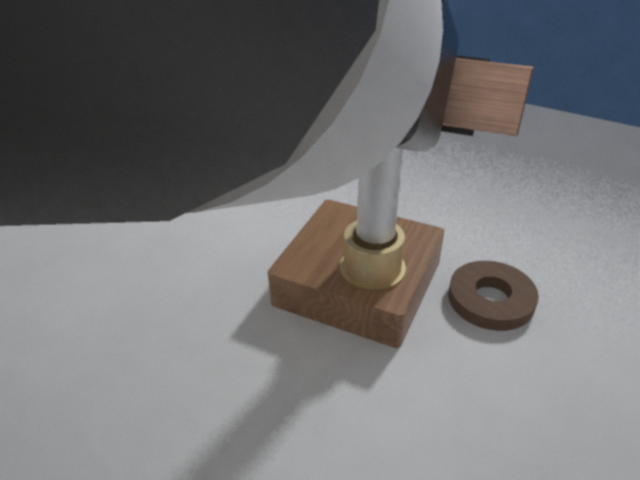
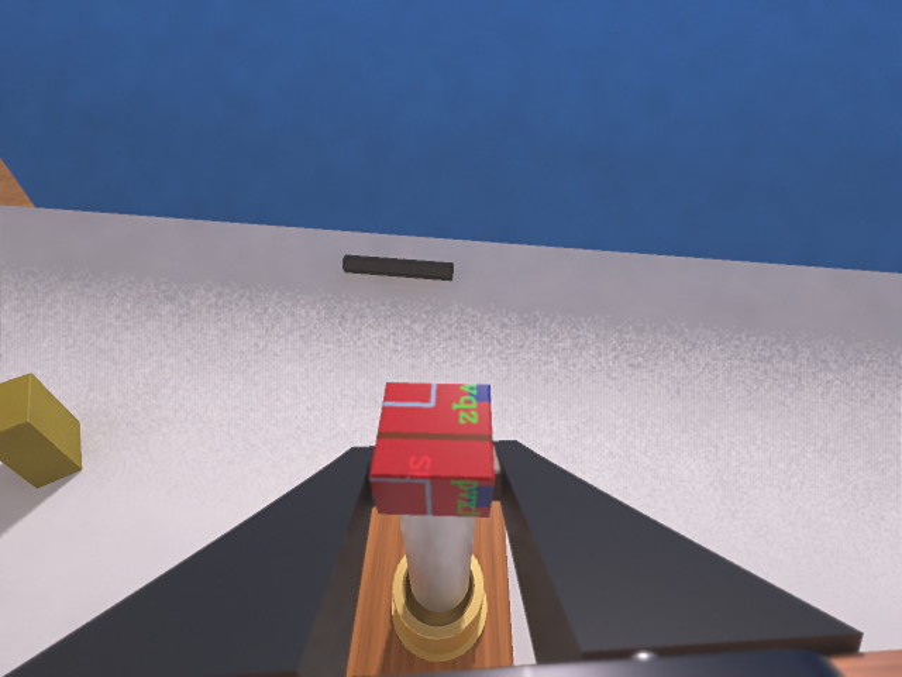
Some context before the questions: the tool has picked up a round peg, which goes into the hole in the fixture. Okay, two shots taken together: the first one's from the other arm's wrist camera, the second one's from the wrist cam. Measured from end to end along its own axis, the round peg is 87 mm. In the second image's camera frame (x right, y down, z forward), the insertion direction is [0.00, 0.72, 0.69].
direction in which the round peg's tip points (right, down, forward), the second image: [-0.01, 0.72, 0.69]
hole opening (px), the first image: (374, 235)
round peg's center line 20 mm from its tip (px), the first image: (378, 198)
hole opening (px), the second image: (438, 584)
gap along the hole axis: 1.6 mm
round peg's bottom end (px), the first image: (375, 231)
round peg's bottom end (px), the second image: (439, 578)
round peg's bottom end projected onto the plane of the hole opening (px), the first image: (375, 233)
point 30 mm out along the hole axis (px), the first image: (376, 184)
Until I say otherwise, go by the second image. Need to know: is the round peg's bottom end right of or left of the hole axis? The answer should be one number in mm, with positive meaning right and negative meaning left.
0.5
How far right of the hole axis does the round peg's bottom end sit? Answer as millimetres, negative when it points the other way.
0.5
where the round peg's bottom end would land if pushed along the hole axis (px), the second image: (439, 580)
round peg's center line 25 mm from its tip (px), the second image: (438, 549)
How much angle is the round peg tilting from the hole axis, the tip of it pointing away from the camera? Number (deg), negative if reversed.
0
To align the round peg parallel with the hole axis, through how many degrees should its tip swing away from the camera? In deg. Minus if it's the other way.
0
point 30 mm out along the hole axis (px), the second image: (436, 549)
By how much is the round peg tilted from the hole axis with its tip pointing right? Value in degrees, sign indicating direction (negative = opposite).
0
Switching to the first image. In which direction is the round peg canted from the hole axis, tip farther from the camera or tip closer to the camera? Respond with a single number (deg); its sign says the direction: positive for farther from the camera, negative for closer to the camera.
0
